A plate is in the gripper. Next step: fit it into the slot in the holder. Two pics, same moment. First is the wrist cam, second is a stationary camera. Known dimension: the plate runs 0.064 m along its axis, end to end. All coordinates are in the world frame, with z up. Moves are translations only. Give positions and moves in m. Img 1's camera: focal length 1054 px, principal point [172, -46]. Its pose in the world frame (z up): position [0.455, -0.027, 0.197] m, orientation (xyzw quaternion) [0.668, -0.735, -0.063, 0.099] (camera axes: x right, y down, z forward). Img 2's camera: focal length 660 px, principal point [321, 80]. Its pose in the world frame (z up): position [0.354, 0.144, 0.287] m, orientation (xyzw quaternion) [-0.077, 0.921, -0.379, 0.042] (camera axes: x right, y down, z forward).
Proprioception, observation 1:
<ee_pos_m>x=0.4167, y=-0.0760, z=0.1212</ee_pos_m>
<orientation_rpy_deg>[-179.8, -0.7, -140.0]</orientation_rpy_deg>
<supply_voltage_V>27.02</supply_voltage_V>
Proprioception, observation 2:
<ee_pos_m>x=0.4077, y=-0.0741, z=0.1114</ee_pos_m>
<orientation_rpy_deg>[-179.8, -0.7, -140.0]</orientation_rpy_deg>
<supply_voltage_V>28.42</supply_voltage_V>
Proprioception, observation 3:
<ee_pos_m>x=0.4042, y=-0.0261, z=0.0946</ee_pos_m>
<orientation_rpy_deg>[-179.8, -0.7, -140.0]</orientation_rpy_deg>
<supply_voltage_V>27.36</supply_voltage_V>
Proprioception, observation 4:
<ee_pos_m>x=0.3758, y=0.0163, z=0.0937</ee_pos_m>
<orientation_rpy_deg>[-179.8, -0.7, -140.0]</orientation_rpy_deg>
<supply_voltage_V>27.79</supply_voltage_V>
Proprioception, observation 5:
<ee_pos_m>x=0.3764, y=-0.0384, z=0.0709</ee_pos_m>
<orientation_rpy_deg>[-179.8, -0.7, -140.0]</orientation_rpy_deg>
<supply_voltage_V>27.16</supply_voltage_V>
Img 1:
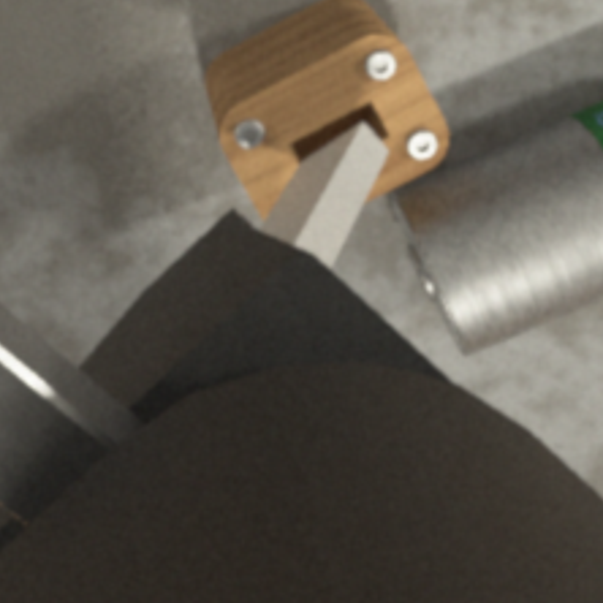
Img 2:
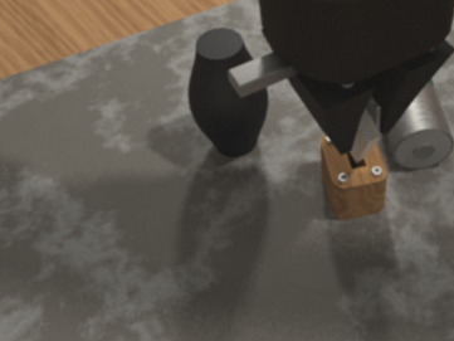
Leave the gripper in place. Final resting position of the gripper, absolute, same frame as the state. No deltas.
x=0.3764, y=-0.0384, z=0.0709

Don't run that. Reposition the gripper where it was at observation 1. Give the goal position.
x=0.4167, y=-0.0760, z=0.1212

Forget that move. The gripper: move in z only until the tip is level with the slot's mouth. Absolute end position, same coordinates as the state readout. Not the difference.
x=0.3764, y=-0.0384, z=0.0634
